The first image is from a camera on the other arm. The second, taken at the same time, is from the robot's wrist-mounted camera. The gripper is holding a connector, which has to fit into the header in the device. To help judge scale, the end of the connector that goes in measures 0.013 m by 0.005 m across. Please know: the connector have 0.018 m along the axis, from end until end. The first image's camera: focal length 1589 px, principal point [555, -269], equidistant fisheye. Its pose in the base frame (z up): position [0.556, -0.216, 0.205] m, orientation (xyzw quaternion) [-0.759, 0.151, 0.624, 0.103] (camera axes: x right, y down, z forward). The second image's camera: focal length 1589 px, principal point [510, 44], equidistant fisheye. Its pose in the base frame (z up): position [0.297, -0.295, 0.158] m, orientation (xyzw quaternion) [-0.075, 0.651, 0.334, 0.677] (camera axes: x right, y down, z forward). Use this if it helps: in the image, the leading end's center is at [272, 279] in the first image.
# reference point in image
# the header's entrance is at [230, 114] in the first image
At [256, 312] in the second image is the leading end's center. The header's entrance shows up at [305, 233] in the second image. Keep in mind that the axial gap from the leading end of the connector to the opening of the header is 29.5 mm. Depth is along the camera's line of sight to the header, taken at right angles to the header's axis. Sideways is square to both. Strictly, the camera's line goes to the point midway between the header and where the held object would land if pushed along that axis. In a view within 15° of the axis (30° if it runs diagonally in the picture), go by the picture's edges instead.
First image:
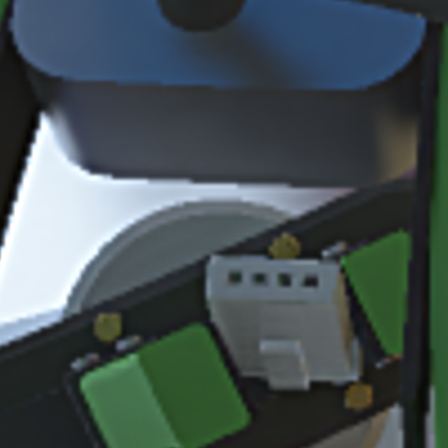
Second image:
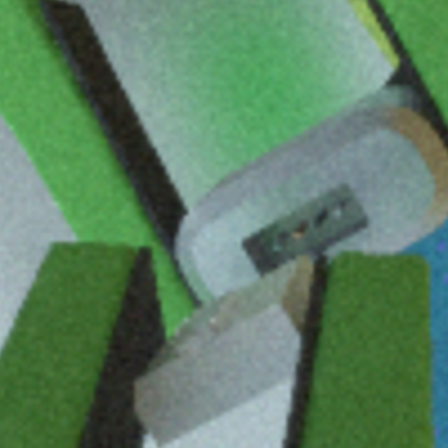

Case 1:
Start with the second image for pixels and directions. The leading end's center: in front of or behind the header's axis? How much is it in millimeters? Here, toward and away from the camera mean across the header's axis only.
Behind, 0.1 mm
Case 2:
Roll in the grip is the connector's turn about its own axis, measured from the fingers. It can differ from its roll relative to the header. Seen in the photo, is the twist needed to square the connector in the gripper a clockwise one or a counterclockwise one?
It's a clockwise twist.
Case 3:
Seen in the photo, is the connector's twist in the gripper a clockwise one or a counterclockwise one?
It's a counterclockwise twist.
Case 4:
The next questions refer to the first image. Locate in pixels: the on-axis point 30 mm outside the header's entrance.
[273, 282]
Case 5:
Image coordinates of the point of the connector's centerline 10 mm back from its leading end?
[284, 324]
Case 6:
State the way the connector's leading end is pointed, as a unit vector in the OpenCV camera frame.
[0.02, -0.74, -0.68]
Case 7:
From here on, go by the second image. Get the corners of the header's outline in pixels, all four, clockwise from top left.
[239, 241], [346, 181], [372, 224], [264, 284]
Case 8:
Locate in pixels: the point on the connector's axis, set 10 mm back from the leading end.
[236, 346]
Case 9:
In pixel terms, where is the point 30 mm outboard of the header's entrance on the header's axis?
[256, 312]
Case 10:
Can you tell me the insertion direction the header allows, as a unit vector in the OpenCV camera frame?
[0.01, -0.11, 0.99]
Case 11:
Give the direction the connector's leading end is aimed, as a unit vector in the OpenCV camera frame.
[0.01, -0.11, 0.99]
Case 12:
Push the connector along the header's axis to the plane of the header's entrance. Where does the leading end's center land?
[304, 233]
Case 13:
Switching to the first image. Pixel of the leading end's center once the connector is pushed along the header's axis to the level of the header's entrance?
[229, 114]
